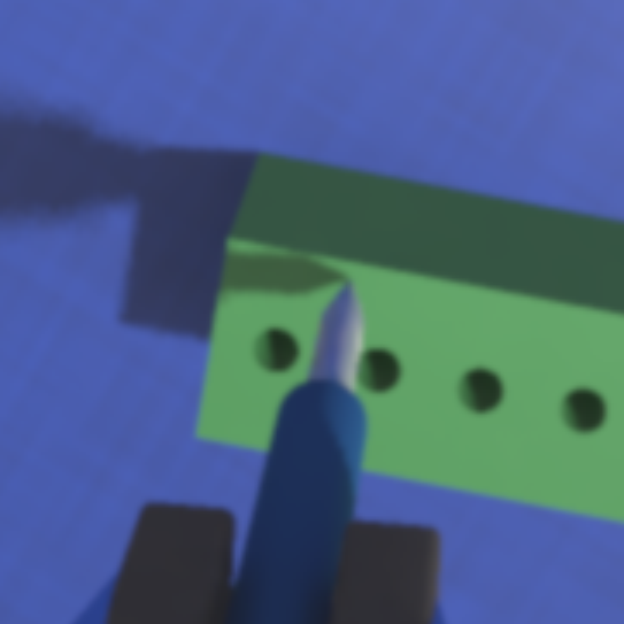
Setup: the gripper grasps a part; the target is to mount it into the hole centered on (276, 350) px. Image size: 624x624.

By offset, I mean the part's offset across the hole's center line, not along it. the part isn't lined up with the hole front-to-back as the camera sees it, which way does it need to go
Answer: back, away from the camera
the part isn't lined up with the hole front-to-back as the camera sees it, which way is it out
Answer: forward, toward the camera
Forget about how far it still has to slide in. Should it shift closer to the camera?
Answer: No
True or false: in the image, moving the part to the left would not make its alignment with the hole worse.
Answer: True
